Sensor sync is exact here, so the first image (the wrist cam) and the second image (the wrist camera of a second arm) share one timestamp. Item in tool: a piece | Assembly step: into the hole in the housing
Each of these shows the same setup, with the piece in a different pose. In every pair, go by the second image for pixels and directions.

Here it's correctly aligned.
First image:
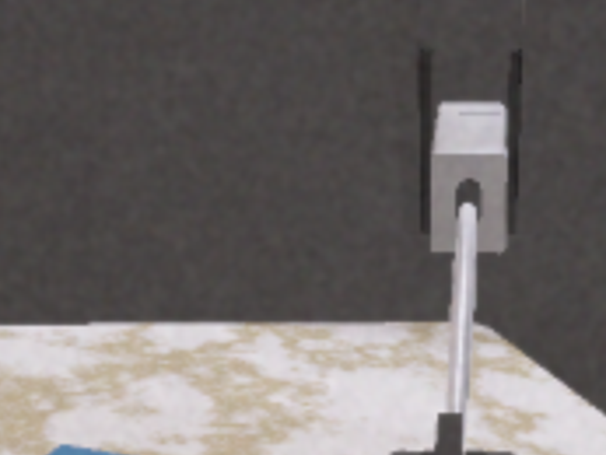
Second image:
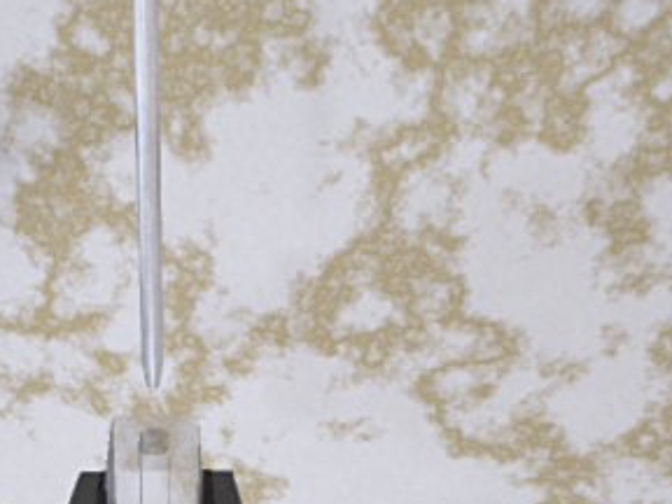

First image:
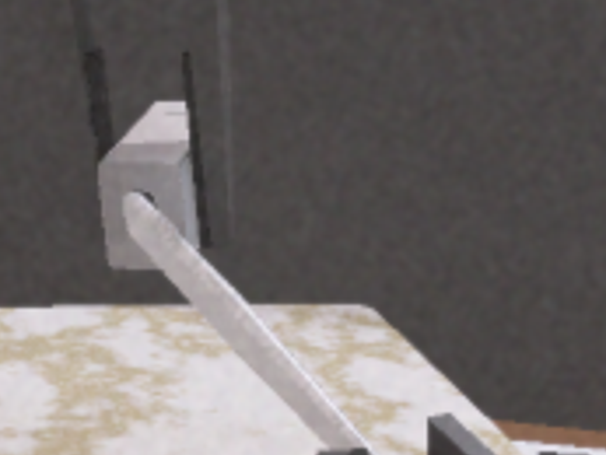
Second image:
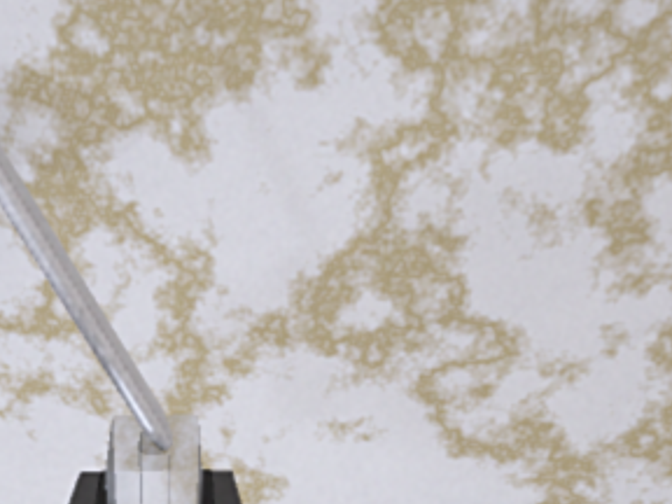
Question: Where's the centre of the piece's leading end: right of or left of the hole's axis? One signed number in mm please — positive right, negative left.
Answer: 2
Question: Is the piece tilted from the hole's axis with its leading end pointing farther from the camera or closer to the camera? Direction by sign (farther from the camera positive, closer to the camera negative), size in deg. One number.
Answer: -2
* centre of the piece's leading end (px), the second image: [167, 442]

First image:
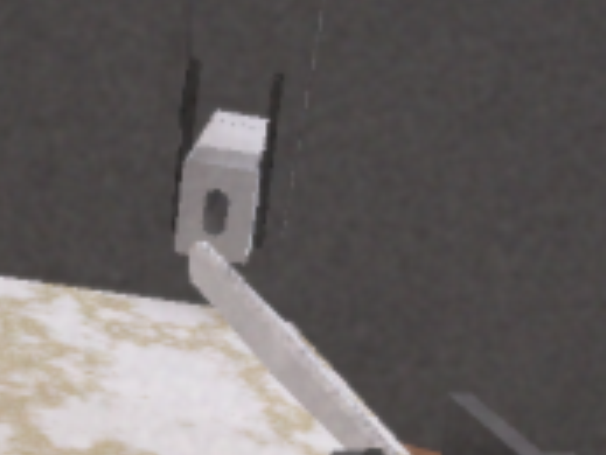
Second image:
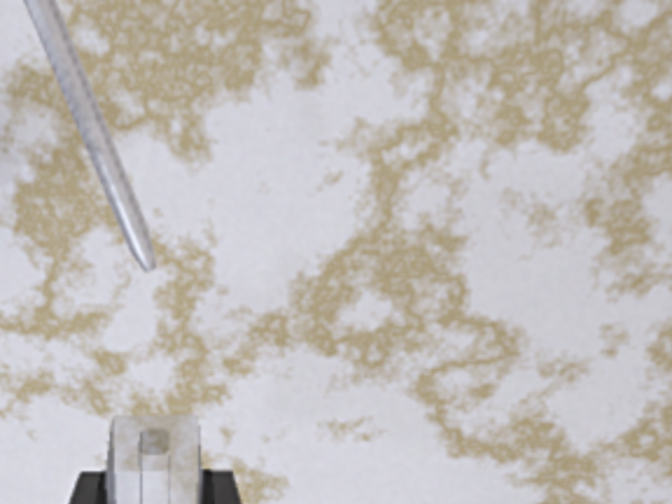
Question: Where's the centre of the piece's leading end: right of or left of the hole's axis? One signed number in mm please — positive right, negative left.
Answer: 0
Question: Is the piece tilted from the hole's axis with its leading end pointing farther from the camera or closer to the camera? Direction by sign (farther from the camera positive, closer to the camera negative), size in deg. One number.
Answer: 6
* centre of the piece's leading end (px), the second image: [149, 264]

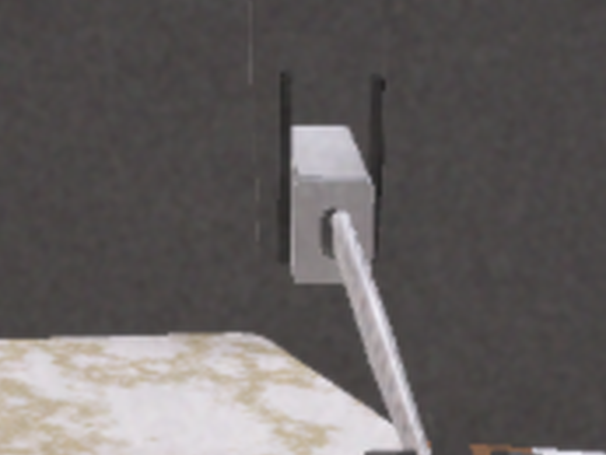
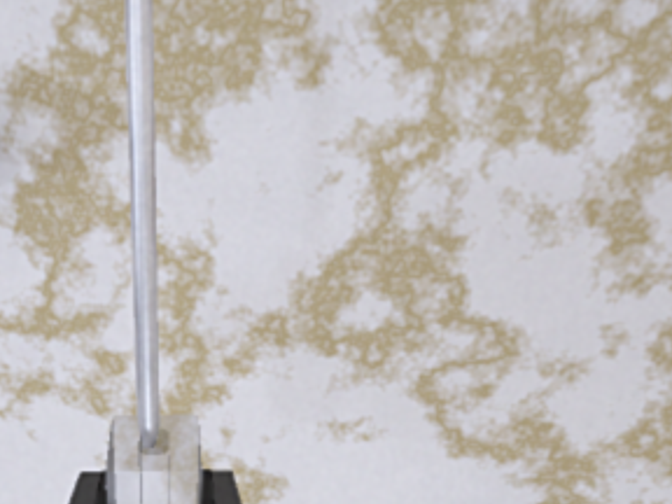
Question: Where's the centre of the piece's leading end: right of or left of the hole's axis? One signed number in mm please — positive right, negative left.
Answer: -1
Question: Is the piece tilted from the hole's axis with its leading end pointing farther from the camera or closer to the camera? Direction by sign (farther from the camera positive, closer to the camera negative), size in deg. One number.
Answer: 1
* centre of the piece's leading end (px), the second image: [148, 440]
